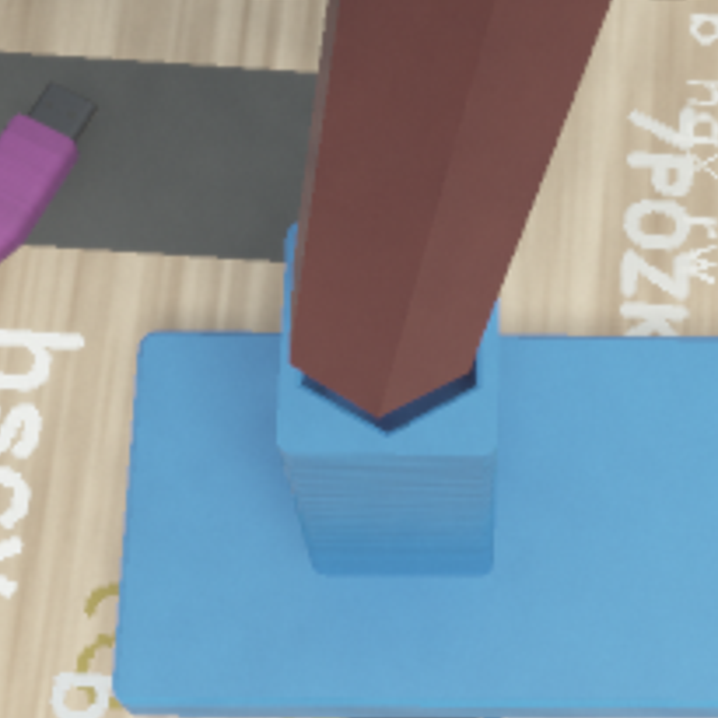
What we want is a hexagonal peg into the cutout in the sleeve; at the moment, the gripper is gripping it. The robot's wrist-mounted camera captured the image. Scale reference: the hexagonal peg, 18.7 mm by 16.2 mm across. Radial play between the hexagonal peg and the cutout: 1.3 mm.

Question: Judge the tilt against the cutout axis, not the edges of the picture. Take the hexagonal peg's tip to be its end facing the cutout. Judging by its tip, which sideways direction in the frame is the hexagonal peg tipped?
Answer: Left
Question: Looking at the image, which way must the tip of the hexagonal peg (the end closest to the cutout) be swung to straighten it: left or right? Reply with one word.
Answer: right
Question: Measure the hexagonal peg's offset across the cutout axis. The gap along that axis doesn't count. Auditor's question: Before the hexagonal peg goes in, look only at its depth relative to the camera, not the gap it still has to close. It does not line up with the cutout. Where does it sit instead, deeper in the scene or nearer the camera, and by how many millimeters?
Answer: Nearer the camera, 12 mm
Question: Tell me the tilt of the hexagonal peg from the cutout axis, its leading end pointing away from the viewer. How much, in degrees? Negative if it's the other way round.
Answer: +1
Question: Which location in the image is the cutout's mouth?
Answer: x=390, y=336
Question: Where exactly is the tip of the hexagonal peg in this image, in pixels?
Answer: x=380, y=321
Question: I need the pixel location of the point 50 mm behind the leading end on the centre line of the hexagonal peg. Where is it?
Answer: x=439, y=83
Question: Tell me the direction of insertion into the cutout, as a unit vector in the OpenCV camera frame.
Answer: [-0.04, 0.39, 0.92]
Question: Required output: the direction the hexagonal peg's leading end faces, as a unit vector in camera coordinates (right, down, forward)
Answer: [-0.16, 0.38, 0.91]
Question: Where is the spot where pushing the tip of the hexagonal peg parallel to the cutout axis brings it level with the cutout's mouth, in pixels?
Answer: x=394, y=445
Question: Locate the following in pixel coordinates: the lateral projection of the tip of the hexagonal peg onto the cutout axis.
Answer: x=375, y=194
